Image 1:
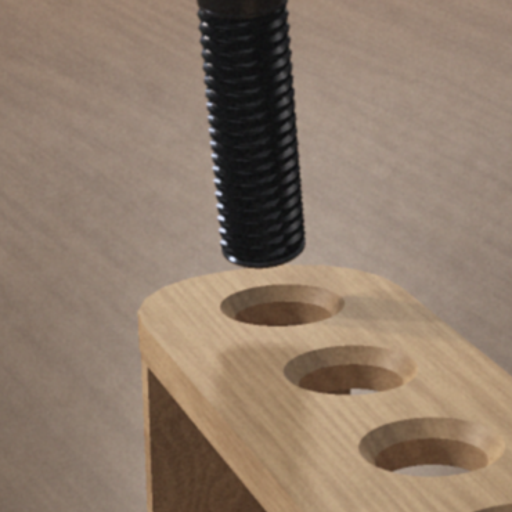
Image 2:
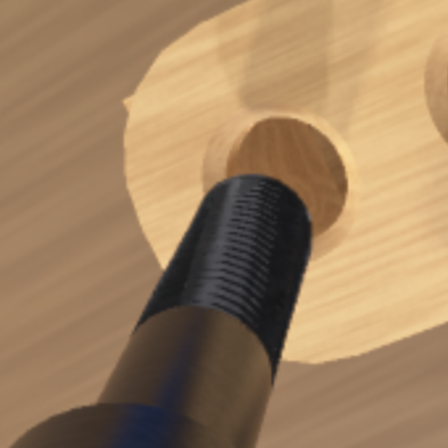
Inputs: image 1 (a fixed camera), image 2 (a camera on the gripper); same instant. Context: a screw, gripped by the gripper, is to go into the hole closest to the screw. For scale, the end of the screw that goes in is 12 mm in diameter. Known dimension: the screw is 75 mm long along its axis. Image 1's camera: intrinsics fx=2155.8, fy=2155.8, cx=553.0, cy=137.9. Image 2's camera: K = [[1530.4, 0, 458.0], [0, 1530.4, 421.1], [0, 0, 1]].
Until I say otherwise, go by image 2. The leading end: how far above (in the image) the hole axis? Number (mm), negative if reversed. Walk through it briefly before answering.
Leading end at (255, 228), hole at (280, 185)
Gap along the axis ≈ 8.3 mm
Pushed straight in, it lands at (282, 207)
Its miss has a component of 22.7 px toward the bottom of the picture
Scale that way ≈ 9.42 px/mm
Offset = 22.7 / 9.42 = 2.4 mm
=> -2.4
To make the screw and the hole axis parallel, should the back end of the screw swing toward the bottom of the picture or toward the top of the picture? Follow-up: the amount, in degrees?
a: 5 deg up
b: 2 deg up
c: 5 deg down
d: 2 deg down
b
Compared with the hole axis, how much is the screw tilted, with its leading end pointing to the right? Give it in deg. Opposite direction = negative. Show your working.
Leading end at (255, 228)
30 mm back along its center line: (211, 340)
If it were straight, that would be at (131, 326)
The difference has a component of 75.5 px to the right
At about 11.52 px/mm, that's 75.5 / 11.52 = 6.6 mm
Its back end leans asin(6.6 / 30) = 13° that way, so its leading end points to the left
=> -13
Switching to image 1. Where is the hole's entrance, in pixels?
(282, 304)
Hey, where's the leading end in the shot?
(263, 248)
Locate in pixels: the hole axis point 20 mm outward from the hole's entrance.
(279, 166)
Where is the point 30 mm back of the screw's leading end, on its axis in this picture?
(246, 51)
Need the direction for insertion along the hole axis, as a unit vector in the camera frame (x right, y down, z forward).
[-0.02, 0.96, 0.27]
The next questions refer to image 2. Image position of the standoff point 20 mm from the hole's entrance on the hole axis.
(209, 237)
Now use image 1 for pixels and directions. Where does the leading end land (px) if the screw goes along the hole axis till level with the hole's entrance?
(265, 304)
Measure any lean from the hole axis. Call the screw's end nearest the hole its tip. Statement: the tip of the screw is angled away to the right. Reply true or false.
true
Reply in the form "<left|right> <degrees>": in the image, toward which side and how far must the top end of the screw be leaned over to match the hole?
right 3
